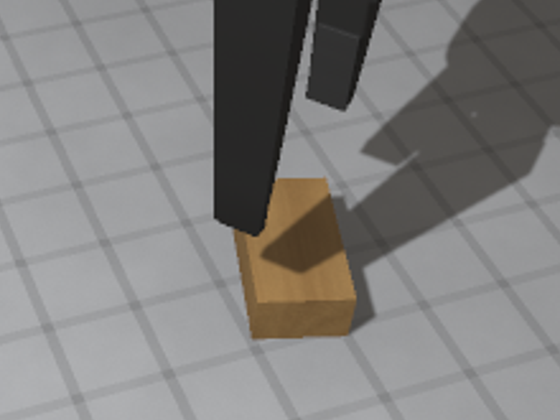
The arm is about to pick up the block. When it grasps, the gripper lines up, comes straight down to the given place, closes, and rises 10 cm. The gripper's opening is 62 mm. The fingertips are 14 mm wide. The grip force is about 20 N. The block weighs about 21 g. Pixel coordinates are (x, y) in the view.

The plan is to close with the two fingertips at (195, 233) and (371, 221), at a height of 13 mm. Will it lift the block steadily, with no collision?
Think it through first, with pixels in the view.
Way in: clear.
The fingers overlap it by 6 mm from their tips.
Width at the pads: 32 mm
Once gripped, the pads press on it head-on.
Weight: about 21 g
Center of mass: (289, 256), 10 mm horizontally from the middle of where it's gripped
The pads can hold that.
Answer: Yes.
